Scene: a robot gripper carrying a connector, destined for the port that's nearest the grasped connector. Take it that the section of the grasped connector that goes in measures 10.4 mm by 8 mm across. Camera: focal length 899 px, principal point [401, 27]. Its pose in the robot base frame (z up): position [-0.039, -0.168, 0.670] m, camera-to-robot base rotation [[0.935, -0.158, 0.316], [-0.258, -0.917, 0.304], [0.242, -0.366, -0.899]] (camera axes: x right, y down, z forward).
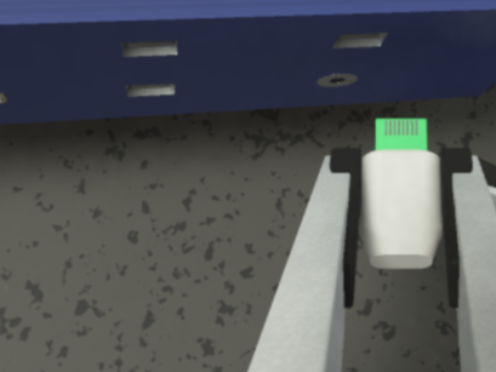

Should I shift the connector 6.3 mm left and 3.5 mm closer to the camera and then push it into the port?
No. Tilt the connector's rear end 7° right and 14° farther from the camera, pivoting on its tip. Roll it 13° clockwise, as seen from its rear end. Then make that move, and push it straight in.
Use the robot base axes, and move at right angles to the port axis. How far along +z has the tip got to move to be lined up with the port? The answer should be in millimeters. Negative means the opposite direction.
1.8
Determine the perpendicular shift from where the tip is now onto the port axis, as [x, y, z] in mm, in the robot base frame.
[-6.9, 0.9, 1.8]
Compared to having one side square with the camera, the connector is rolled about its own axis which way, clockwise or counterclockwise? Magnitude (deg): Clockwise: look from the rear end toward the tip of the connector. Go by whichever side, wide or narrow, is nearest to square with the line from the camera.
0°
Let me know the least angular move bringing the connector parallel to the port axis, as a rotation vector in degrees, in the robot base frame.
[12, -2, 11]
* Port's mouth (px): [360, 40]
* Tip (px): [401, 127]
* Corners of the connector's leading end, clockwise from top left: [376, 118], [426, 118], [425, 136], [376, 136]
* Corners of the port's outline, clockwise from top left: [339, 34], [388, 32], [379, 46], [332, 47]
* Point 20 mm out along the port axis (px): [371, 130]
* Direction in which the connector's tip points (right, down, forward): [0.00, -0.82, 0.57]
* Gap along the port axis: 19.2 mm
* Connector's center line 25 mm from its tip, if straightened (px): [417, 247]
